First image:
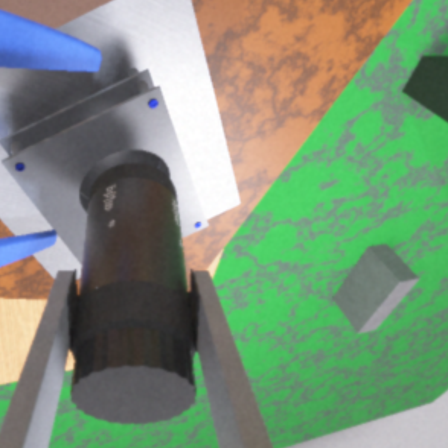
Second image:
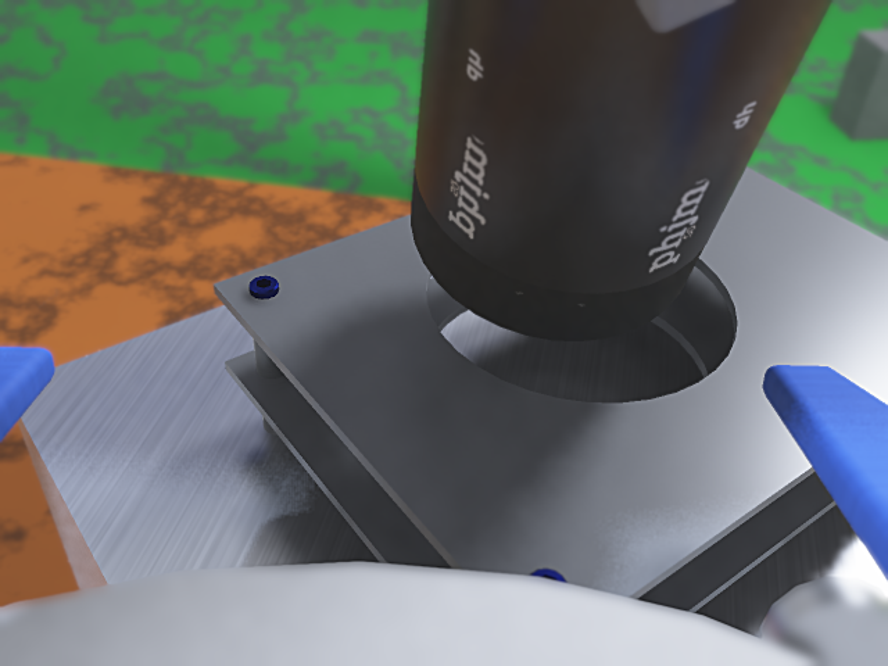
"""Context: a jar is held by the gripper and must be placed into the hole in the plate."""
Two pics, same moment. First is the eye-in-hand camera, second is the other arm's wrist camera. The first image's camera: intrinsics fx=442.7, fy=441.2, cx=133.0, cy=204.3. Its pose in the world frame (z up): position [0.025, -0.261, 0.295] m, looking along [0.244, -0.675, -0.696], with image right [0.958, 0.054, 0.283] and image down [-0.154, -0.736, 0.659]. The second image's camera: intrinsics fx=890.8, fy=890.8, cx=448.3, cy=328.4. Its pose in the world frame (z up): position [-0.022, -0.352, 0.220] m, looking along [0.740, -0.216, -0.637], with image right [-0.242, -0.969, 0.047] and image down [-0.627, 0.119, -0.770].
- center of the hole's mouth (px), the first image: x=126, y=188
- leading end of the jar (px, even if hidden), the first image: x=133, y=195
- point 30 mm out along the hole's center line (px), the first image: x=144, y=232
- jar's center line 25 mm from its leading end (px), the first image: x=133, y=234
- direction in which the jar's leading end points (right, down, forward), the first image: [0.00, -0.66, 0.75]
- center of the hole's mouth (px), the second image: x=580, y=294
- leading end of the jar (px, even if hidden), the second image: x=550, y=230
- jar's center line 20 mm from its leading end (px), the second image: x=581, y=123
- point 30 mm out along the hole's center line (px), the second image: x=613, y=108
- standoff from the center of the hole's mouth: 1.2 cm
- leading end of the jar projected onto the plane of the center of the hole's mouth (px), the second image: x=540, y=300
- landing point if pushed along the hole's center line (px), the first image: x=126, y=178
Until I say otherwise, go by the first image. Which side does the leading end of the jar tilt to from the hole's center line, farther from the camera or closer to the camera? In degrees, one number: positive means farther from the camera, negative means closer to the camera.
+7
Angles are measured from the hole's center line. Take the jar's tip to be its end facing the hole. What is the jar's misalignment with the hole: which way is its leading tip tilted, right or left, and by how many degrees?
Right, 15 degrees
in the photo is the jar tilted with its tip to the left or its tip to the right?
right
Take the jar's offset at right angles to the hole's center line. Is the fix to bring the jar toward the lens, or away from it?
Away from the lens, 6 mm.
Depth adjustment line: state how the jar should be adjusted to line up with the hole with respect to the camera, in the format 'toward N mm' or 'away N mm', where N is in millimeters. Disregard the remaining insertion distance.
away 6 mm
